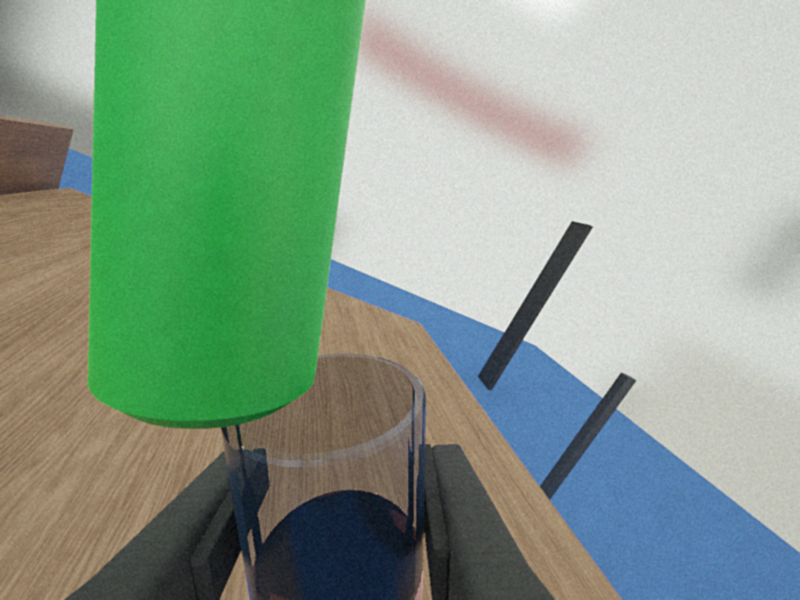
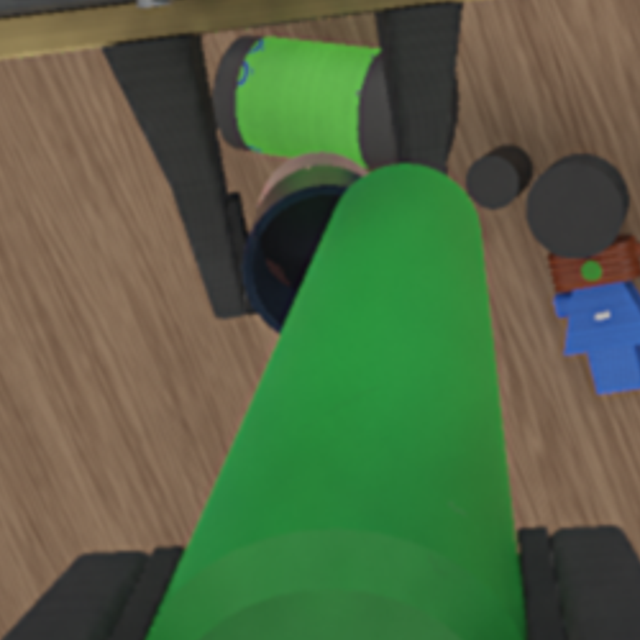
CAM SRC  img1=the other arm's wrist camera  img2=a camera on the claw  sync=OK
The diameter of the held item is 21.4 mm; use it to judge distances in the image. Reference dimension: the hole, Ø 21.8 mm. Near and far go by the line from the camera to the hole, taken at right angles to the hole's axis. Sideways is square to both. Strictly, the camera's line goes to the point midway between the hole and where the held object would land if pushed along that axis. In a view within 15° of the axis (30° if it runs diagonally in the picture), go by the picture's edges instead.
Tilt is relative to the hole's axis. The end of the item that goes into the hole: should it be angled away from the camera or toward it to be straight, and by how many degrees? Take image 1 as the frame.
Away from the camera, 2°
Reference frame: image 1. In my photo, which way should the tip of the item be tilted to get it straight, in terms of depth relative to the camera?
Away from the camera
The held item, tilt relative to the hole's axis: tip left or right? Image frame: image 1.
left
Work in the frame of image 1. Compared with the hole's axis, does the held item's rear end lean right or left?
right
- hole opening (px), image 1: x=328, y=393
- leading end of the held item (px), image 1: x=215, y=386
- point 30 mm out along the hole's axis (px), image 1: x=311, y=133
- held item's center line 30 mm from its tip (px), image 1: x=239, y=100
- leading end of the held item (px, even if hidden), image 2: x=406, y=232
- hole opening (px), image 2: x=329, y=268
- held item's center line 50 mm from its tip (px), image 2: x=381, y=399
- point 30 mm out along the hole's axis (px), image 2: x=336, y=324
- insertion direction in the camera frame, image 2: [-0.20, -0.15, 0.97]
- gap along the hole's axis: 0.35 cm
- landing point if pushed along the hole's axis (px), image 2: x=404, y=228
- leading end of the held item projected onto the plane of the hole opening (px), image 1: x=219, y=413
